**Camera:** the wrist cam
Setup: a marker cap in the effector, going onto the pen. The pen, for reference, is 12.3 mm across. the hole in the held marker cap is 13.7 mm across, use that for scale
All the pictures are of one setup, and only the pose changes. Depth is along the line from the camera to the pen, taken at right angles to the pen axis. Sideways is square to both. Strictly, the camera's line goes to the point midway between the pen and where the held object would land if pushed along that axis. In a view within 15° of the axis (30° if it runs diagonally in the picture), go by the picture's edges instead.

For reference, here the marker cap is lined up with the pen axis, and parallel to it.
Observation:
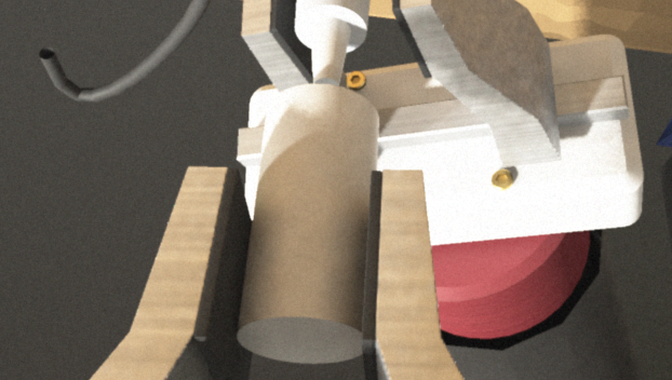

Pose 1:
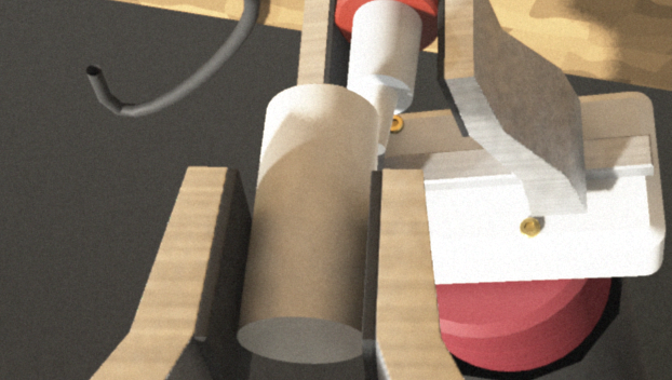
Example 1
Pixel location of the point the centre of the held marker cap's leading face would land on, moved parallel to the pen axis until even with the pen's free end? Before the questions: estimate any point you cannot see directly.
(327, 93)

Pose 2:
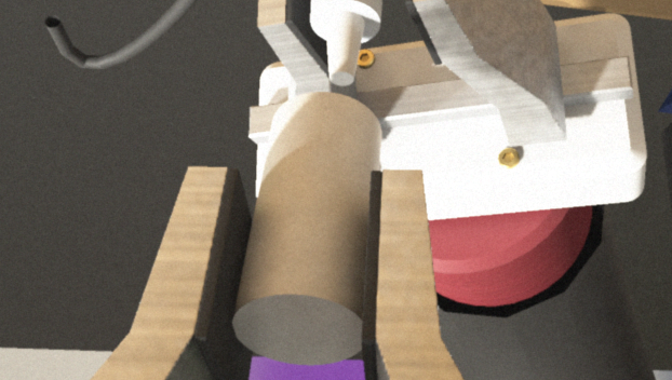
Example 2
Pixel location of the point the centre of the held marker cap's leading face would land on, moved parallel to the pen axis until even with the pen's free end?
(331, 78)

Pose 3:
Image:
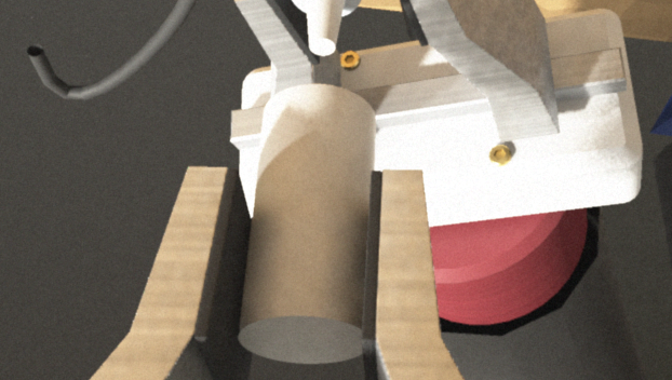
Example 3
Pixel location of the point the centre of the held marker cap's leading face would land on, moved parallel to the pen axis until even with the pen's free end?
(323, 69)

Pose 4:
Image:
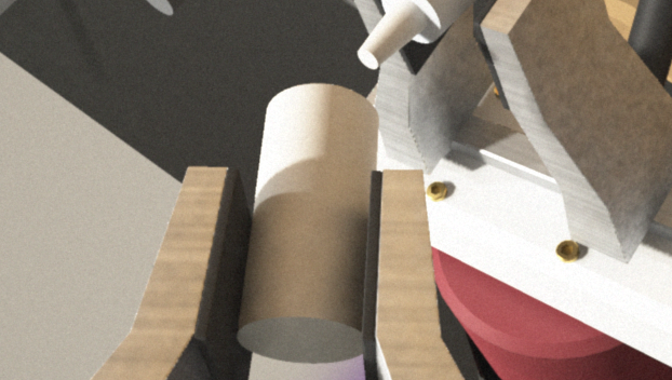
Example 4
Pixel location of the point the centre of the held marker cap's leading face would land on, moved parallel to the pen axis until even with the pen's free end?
(370, 67)

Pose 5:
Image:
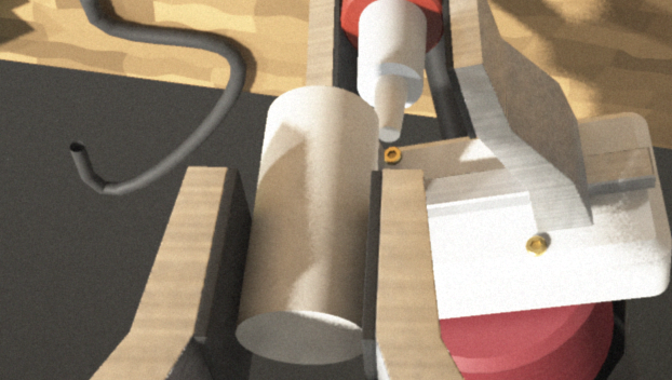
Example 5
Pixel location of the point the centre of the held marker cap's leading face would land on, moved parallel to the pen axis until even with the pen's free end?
(328, 86)

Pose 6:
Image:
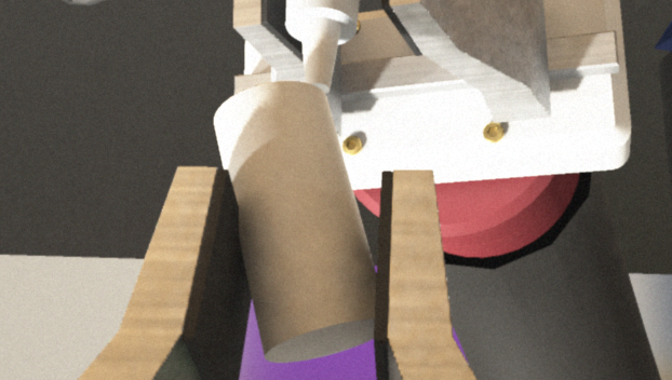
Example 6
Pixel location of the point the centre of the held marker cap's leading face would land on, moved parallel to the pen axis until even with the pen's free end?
(275, 66)

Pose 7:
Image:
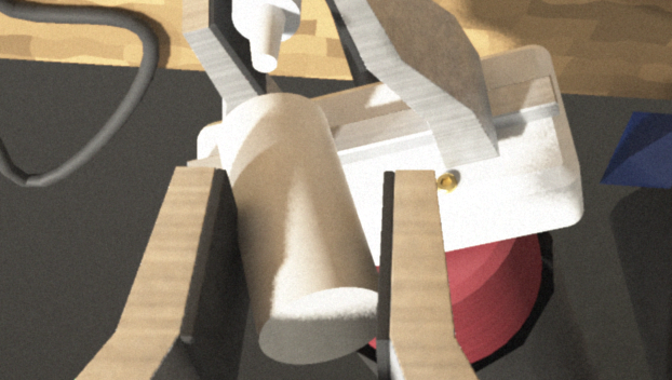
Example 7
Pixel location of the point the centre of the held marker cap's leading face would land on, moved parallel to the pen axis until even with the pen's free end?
(275, 68)
